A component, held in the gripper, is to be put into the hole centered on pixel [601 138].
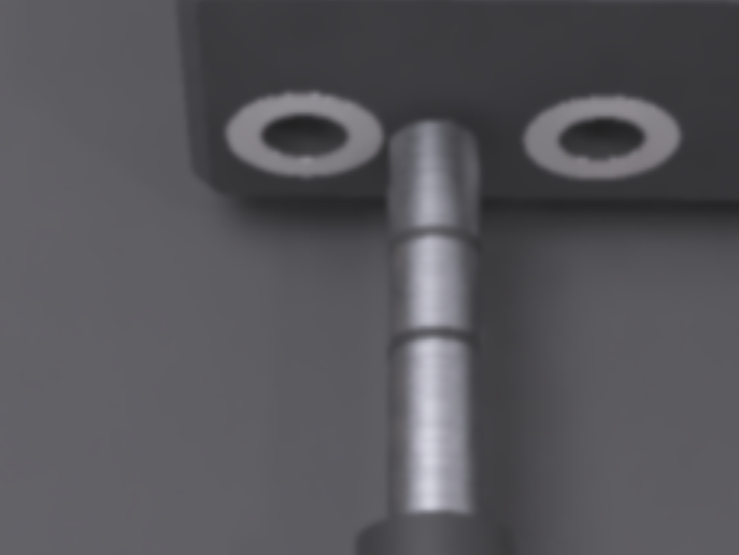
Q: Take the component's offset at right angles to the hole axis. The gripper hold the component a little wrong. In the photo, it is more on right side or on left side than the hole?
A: Left side
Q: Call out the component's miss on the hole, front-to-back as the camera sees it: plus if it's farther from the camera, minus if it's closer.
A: -3 mm
